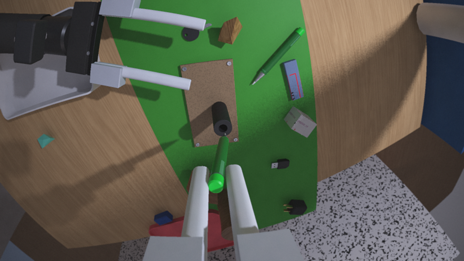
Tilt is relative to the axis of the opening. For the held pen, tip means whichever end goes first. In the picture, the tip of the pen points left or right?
right
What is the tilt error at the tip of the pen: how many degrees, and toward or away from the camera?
13° away from the camera
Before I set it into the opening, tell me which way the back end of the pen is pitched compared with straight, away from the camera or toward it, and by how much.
Toward the camera by 13°
